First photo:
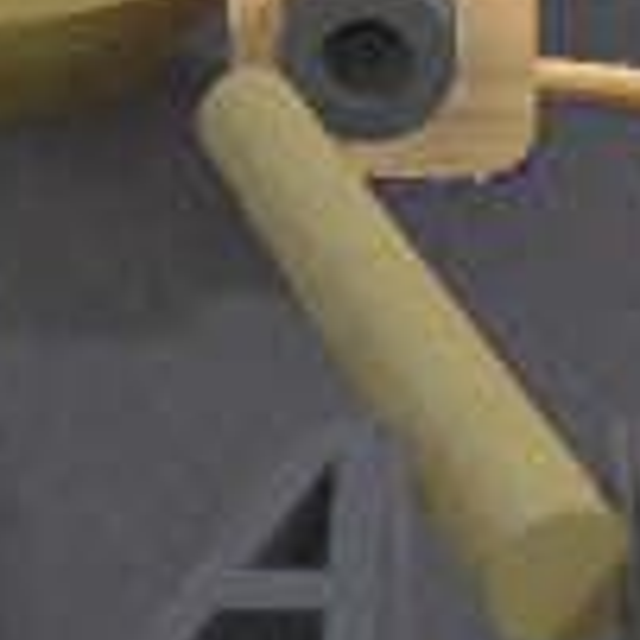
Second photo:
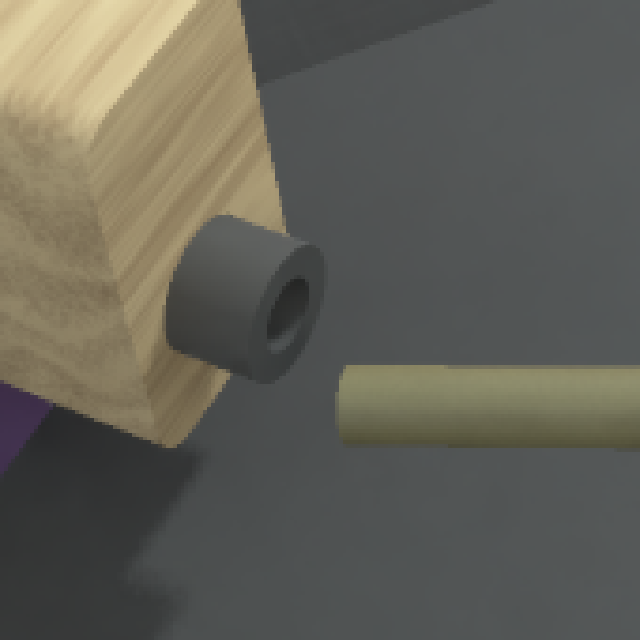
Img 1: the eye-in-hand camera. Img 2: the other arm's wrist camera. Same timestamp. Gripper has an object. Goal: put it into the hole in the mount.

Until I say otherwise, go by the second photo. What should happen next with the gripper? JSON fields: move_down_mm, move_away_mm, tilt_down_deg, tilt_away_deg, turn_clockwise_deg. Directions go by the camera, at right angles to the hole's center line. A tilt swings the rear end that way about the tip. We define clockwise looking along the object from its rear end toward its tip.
{"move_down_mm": -7.0, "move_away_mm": 7.0, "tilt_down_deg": 19, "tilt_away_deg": -6, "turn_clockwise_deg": 0}
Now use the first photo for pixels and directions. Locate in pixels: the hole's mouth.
(365, 63)
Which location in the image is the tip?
(247, 115)
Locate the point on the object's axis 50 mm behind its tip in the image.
(448, 411)
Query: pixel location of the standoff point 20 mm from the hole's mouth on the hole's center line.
(359, 174)
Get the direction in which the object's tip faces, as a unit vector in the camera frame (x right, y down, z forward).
[-0.33, -0.25, 0.91]
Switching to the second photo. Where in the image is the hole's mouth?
(287, 314)
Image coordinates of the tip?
(347, 405)
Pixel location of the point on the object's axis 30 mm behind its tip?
(614, 407)
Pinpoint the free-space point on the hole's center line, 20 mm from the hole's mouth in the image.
(439, 371)
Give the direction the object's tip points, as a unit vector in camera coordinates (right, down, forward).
[-0.98, 0.03, 0.19]
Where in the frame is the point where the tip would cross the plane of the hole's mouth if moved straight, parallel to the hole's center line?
(240, 364)
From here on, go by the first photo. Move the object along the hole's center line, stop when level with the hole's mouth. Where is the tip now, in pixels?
(260, 41)
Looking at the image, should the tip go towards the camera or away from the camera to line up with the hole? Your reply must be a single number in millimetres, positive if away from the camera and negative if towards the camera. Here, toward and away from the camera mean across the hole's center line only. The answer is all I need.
1
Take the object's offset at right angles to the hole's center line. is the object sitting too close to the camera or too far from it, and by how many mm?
too close to the camera, 1 mm
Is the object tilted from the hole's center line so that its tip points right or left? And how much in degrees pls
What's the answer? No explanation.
Left, 18.6°
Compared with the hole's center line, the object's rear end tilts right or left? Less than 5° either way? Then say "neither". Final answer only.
Right
